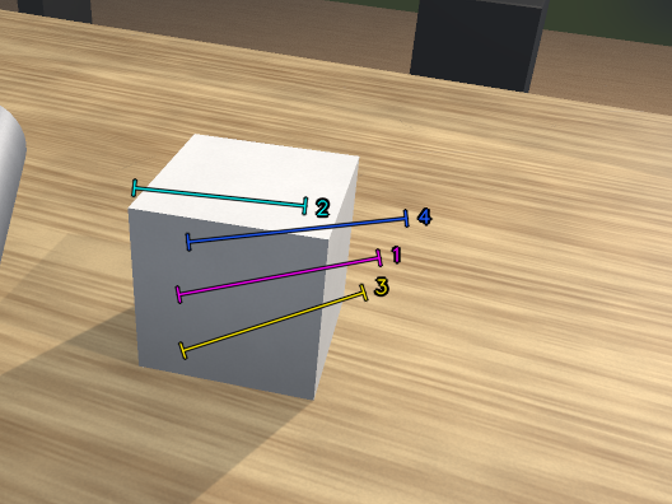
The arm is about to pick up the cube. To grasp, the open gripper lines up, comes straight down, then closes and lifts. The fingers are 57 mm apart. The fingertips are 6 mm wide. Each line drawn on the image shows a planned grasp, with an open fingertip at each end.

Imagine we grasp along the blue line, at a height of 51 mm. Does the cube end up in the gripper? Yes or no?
No
